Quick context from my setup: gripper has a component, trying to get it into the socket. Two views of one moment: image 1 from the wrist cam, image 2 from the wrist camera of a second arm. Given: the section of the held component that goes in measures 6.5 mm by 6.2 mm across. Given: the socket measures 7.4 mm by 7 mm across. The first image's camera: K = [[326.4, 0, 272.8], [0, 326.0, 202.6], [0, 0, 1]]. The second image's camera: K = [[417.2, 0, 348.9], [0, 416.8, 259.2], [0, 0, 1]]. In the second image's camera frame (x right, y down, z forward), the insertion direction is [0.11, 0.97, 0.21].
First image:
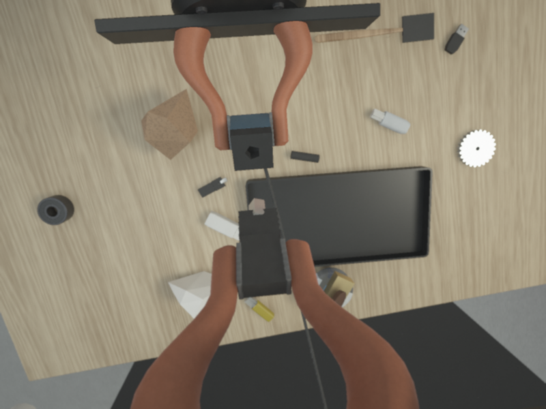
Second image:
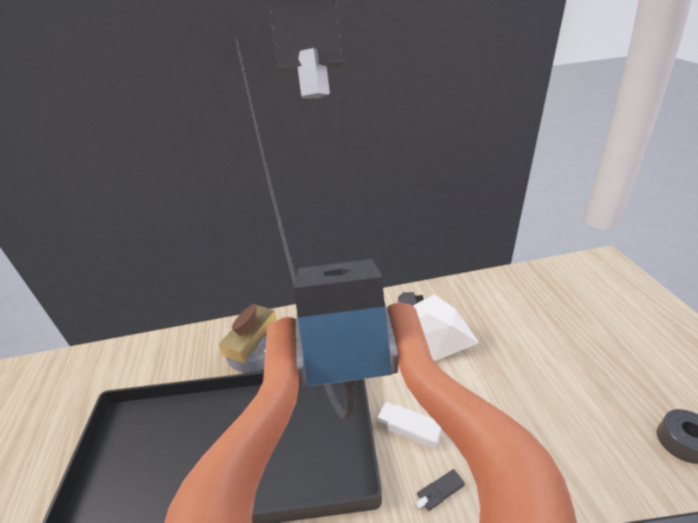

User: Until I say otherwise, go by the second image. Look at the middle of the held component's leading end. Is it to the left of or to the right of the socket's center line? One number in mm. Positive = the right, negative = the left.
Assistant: 0.0
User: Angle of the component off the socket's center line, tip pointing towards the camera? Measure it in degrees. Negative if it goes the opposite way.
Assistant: 0
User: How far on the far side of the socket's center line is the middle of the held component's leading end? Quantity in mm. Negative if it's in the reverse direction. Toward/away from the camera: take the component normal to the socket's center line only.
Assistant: 0.1
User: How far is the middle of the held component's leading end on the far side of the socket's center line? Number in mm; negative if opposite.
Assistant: 0.1
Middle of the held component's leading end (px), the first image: [257, 204]
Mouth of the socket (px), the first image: [252, 152]
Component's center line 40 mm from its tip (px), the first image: [264, 288]
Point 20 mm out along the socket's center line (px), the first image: [254, 175]
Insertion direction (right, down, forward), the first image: [-0.09, -0.61, 0.78]
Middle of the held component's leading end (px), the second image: [314, 95]
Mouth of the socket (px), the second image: [336, 272]
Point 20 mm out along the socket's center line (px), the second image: [326, 189]
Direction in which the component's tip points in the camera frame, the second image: [0.11, 0.97, 0.21]
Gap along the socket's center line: 40.7 mm
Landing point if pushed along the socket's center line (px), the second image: [336, 272]
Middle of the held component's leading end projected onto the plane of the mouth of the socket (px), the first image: [252, 152]
